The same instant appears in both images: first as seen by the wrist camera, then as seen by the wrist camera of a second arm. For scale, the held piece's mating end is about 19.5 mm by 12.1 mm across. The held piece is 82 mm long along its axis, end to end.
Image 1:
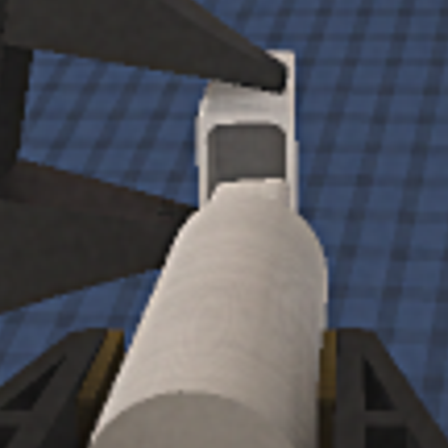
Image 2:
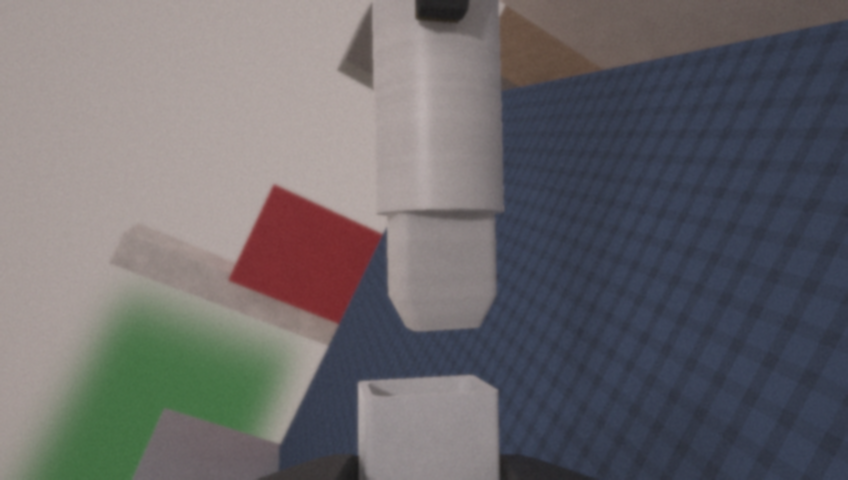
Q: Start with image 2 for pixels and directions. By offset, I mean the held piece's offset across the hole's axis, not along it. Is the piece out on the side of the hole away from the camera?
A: Yes
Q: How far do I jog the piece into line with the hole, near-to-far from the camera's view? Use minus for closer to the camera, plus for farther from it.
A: -3.1 mm
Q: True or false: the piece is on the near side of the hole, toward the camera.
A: False
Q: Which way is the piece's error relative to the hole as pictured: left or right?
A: Right
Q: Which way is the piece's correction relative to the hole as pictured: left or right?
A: Left
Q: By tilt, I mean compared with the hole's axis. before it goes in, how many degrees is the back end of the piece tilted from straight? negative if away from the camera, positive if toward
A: +3°
